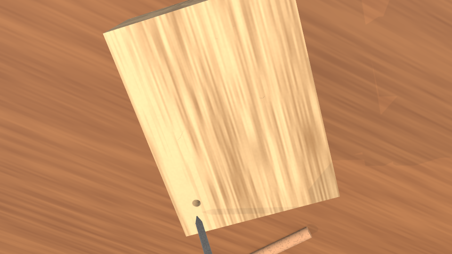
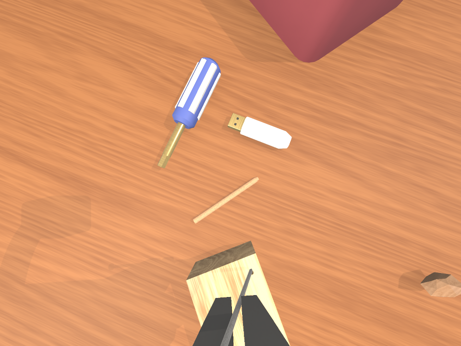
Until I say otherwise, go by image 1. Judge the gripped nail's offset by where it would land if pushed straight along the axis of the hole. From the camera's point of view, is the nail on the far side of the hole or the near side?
The far side
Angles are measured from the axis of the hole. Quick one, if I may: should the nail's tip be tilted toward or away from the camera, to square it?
Away
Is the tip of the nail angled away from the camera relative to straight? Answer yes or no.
no
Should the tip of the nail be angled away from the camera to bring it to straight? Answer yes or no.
yes
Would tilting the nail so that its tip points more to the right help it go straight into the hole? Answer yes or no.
yes
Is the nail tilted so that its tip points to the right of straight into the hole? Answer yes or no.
no
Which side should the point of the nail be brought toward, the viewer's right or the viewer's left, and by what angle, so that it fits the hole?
The viewer's right, 14°
